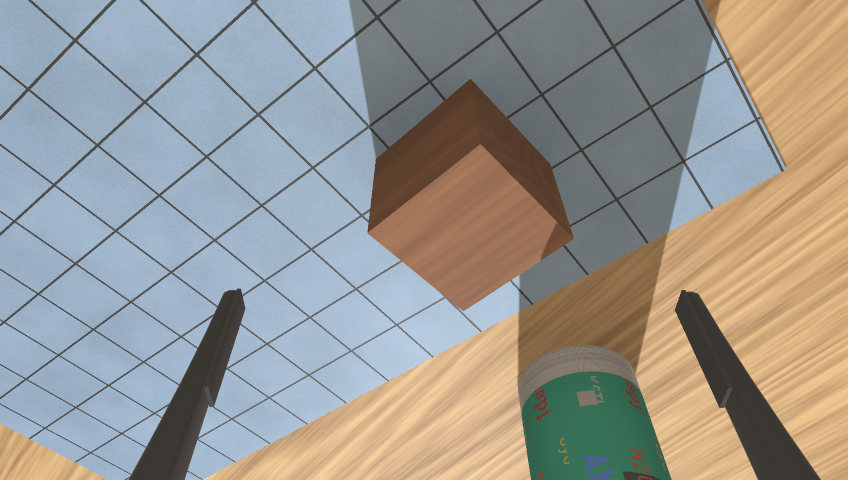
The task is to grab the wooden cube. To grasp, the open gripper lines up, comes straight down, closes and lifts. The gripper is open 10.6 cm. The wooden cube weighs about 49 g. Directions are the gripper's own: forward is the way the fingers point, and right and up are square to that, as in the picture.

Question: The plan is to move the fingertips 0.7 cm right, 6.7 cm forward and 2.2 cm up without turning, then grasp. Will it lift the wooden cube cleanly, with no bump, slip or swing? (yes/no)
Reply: no

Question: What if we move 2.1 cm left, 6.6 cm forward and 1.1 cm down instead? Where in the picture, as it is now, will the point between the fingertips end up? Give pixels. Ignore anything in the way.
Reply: (386, 190)

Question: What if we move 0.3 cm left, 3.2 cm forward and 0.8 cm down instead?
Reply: (443, 246)

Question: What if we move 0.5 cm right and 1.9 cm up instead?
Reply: (487, 237)

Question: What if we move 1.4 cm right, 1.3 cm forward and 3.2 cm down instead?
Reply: (502, 350)
